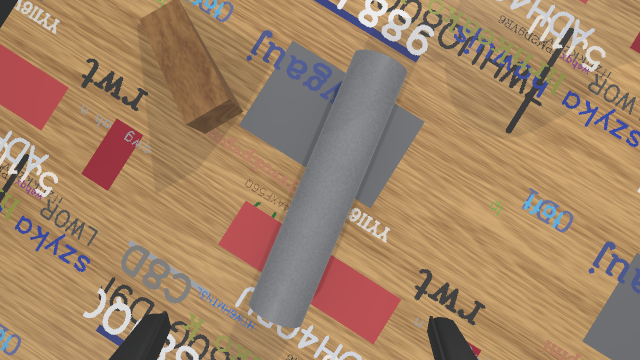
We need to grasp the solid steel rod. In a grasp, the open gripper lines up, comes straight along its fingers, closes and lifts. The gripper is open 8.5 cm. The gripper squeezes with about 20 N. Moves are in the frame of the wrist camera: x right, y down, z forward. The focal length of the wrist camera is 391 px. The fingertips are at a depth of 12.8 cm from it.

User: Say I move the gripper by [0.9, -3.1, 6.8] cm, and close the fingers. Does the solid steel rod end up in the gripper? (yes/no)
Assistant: no

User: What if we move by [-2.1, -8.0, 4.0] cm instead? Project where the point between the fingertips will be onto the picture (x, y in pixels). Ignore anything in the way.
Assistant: [254, 102]

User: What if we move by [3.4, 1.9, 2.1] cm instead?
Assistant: [389, 350]
